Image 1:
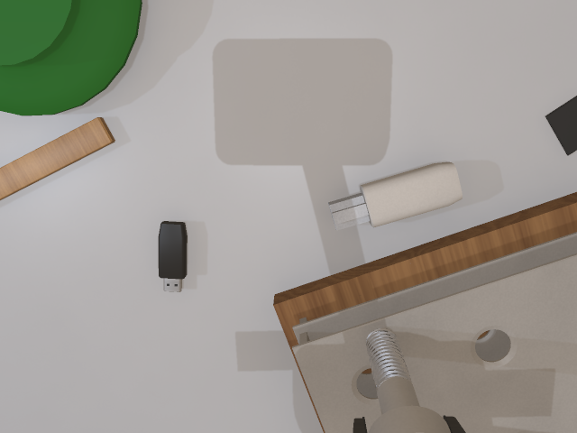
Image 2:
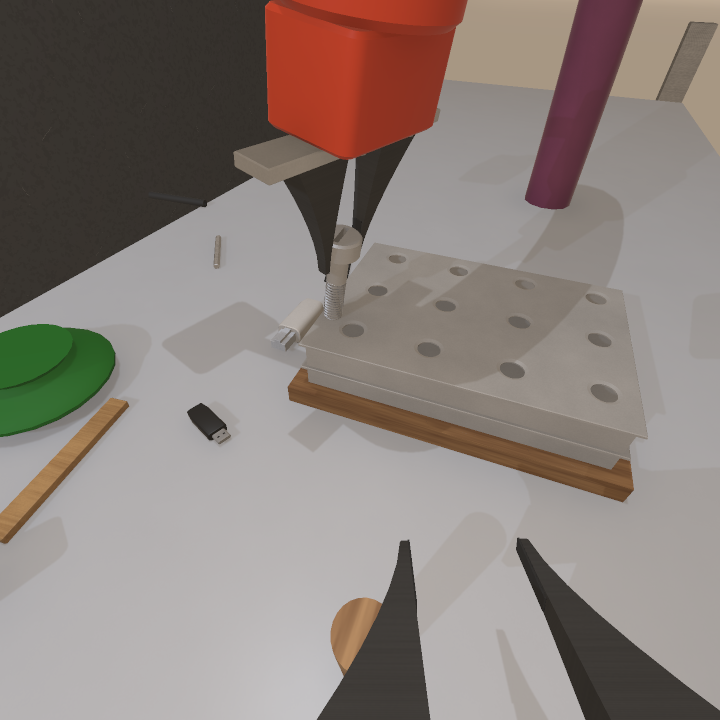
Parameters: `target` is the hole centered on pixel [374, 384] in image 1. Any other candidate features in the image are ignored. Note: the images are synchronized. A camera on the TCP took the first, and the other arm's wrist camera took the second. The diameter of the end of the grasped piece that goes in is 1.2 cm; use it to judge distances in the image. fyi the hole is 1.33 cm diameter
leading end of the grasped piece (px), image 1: (381, 341)
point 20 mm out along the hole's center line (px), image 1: (383, 418)
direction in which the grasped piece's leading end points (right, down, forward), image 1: [0.02, -0.35, 0.94]
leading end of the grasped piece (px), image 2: (332, 314)
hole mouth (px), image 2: (353, 329)
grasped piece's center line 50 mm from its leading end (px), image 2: (340, 244)
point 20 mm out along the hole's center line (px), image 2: (353, 301)
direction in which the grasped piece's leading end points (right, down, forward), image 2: [-0.13, 0.66, 0.74]
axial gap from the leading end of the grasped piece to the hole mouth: 0.9 mm
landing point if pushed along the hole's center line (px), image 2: (332, 315)
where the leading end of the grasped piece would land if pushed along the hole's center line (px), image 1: (380, 339)

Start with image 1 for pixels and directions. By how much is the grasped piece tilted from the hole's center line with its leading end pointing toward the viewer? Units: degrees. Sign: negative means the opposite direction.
8

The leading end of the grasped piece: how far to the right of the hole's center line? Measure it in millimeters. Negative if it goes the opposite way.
7.7

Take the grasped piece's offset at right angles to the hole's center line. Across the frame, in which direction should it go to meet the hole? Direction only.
left

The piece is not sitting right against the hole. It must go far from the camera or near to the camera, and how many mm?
Far from the camera, by 16.9 mm.

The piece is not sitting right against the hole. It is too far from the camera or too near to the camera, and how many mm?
Too near to the camera, by 16.9 mm.

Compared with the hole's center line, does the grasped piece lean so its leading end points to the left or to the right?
right

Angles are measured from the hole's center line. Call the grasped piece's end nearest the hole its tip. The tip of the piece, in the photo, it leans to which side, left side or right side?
right

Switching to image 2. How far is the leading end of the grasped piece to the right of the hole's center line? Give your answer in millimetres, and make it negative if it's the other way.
-12.5
